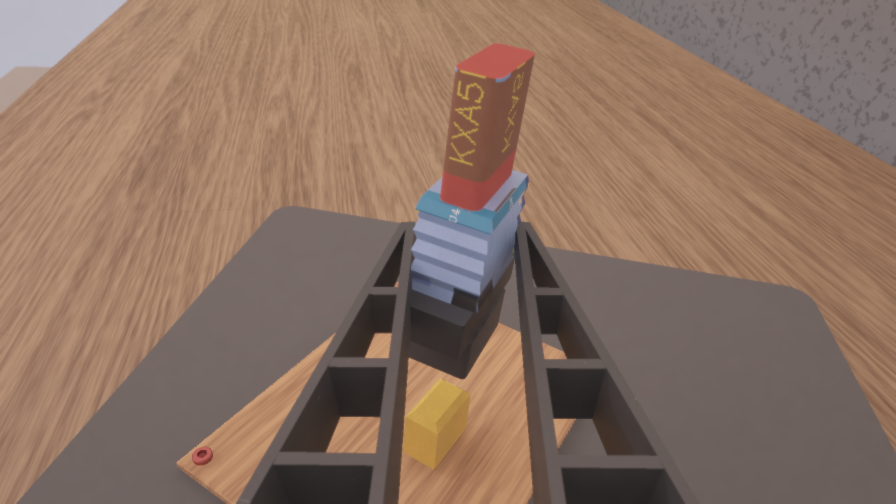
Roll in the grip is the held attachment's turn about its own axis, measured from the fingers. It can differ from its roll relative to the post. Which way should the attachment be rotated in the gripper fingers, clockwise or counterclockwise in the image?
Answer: Counterclockwise

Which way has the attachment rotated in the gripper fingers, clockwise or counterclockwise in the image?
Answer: Clockwise

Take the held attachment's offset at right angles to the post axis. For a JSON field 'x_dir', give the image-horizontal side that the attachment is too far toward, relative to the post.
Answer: right

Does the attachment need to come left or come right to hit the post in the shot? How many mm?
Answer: Left, 2.0 mm

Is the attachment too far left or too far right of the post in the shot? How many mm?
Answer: Right, 2.0 mm

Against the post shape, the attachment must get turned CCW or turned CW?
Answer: CW

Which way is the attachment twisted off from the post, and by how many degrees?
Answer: Counterclockwise, 8°

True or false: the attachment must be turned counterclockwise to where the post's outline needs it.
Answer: False

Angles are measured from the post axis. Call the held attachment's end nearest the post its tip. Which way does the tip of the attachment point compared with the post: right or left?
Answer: Left

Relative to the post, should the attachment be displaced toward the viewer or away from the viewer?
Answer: Away from the viewer

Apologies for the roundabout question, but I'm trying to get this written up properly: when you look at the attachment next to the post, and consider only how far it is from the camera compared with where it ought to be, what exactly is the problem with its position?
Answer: It's too close to the camera
